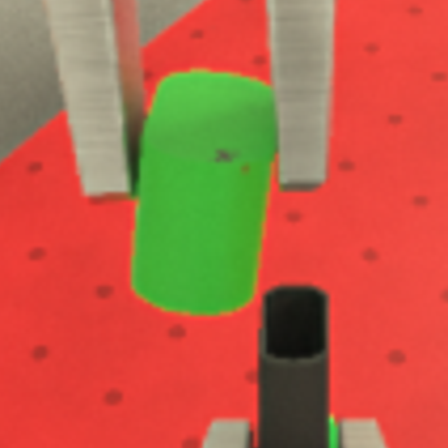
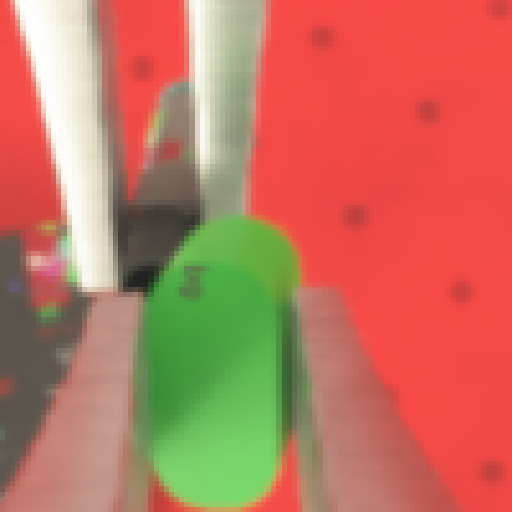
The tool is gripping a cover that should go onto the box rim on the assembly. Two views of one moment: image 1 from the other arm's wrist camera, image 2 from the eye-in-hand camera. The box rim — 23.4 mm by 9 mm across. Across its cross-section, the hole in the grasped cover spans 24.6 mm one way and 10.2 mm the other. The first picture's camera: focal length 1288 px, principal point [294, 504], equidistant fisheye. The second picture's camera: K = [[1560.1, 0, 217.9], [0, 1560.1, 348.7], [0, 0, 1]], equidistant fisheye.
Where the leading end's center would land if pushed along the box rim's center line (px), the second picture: [243, 296]
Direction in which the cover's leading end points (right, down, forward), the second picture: [0.18, -0.35, 0.92]
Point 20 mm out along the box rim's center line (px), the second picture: [142, 409]
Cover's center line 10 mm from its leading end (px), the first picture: [206, 180]
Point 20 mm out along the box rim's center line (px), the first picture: [294, 172]
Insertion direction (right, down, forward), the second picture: [0.04, -0.40, 0.91]
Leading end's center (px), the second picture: [241, 332]
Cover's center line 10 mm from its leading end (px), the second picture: [226, 362]
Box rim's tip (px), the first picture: [294, 321]
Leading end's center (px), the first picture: [198, 256]
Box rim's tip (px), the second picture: [155, 340]

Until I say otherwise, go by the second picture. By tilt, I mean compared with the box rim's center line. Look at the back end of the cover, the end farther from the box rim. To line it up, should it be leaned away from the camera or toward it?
Away

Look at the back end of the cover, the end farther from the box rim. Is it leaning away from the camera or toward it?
Toward it
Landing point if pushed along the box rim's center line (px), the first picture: [201, 342]

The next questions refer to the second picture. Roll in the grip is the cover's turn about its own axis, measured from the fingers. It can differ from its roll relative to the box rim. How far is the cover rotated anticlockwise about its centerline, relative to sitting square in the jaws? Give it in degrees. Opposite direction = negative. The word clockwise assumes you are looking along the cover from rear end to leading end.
-0.5

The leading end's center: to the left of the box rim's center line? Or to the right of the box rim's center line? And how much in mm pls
10.4 mm right

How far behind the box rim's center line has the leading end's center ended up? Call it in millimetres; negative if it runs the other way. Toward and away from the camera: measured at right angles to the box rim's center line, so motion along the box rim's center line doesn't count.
-7.5
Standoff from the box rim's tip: 11.5 mm

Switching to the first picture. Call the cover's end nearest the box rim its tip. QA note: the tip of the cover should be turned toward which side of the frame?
Right

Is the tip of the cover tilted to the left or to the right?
The tip is tilted to the left.
